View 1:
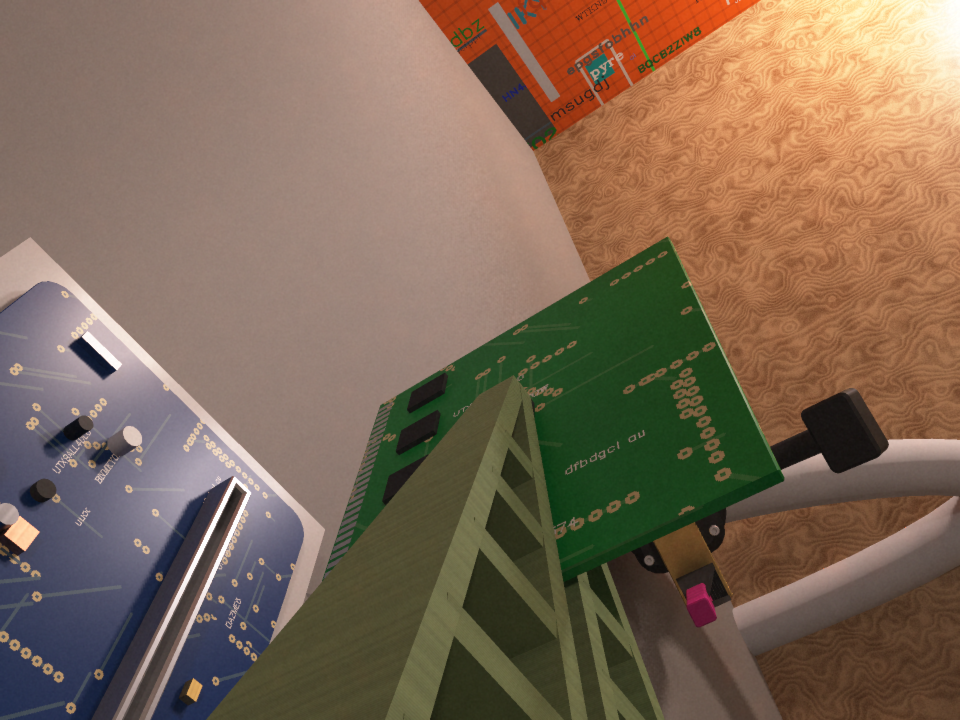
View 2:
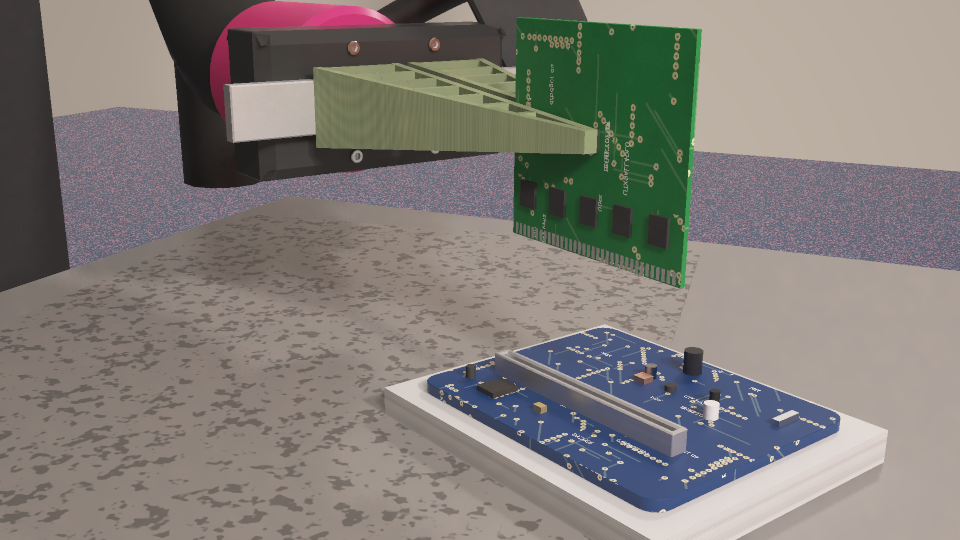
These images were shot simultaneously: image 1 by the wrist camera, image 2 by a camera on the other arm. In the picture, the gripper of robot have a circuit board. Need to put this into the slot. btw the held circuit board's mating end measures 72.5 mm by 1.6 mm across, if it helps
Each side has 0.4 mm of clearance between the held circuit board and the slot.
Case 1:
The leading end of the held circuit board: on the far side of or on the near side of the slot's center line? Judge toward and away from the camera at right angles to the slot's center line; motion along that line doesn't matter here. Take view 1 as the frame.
Near side
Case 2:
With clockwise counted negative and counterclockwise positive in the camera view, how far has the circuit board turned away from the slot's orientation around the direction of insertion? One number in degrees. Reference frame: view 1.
-2.6°
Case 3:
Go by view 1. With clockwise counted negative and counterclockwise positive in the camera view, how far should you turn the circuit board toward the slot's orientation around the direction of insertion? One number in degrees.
+2.6°
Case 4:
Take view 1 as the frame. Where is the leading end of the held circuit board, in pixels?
[345, 520]
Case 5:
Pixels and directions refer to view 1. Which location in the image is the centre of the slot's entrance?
[181, 616]
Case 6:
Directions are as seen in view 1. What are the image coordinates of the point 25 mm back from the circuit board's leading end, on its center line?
[467, 454]
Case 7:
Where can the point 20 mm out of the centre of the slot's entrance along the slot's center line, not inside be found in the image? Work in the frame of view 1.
[261, 573]
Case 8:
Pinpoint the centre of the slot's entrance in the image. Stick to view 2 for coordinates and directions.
[582, 387]
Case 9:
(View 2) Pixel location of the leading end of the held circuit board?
[590, 257]
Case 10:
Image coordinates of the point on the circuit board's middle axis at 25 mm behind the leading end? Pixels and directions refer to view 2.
[594, 173]
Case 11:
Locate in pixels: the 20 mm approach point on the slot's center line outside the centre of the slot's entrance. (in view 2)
[585, 325]
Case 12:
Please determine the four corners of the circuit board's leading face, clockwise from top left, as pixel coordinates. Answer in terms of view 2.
[516, 233], [519, 233], [680, 286], [676, 287]
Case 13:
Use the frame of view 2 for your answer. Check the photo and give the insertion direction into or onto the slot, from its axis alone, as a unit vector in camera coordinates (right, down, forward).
[-0.01, 0.96, 0.28]
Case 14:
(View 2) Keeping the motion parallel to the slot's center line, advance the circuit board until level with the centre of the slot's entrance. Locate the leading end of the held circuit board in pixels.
[585, 385]
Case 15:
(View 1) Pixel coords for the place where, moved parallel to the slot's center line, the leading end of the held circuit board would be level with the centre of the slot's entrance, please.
[175, 611]
